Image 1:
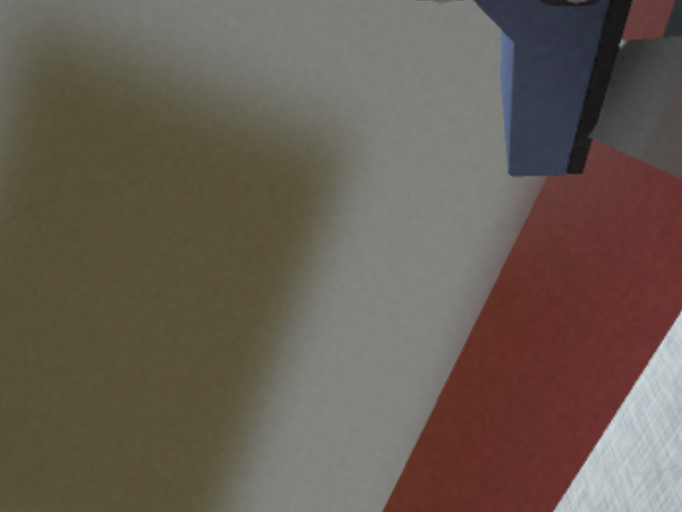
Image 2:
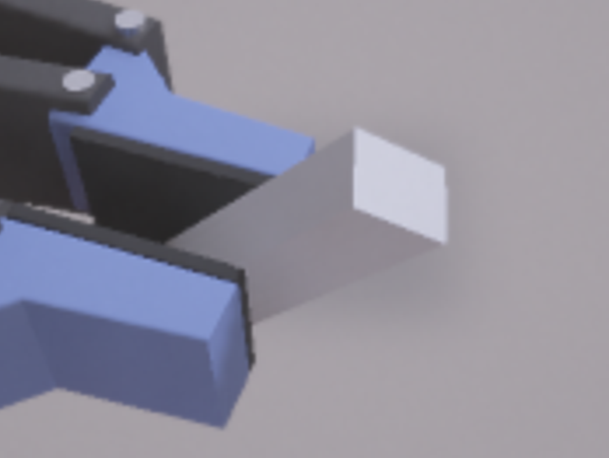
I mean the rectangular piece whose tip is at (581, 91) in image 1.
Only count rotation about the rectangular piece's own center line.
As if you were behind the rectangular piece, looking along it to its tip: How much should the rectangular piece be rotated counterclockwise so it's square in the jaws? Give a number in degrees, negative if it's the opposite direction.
22

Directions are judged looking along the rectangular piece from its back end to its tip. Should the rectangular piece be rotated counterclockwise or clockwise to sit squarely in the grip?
Counterclockwise

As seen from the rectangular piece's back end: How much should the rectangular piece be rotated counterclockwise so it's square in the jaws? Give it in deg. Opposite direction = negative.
22

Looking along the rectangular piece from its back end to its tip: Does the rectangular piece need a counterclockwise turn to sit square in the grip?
Yes
